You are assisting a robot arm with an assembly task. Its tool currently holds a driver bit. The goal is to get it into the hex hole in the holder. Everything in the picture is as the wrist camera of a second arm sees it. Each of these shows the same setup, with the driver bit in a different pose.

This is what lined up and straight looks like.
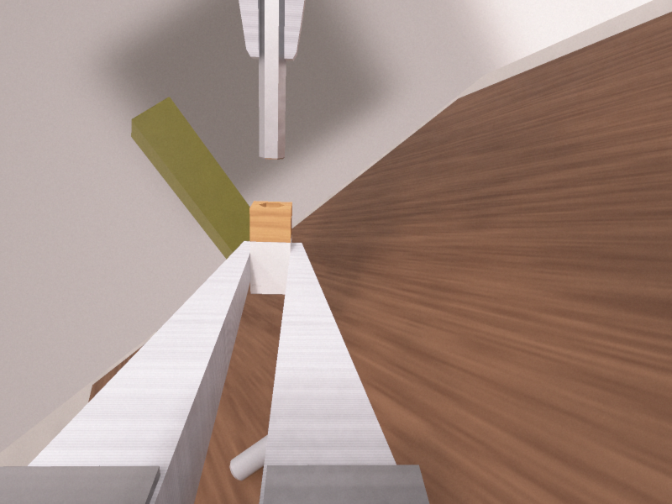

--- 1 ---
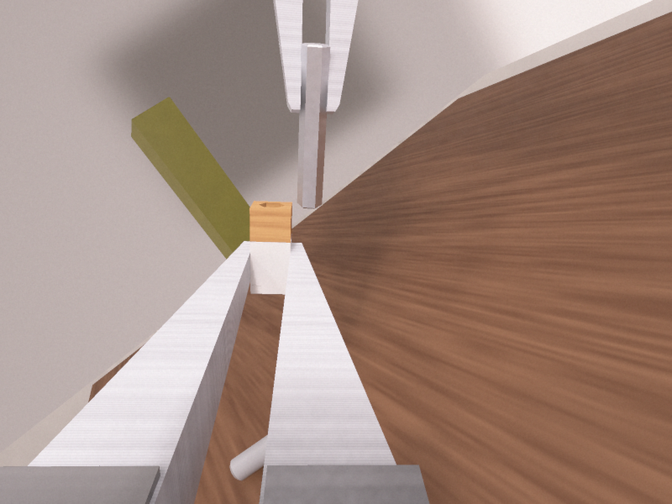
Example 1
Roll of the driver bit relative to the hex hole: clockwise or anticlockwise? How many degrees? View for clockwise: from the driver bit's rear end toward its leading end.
clockwise, 4°

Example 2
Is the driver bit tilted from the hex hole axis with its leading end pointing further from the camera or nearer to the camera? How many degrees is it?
further, 11°

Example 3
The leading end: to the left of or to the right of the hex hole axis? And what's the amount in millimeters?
right, 10 mm

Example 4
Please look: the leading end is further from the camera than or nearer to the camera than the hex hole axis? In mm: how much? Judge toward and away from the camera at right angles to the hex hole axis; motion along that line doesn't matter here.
nearer, 2 mm
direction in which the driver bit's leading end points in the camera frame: [-0.06, 0.88, 0.48]
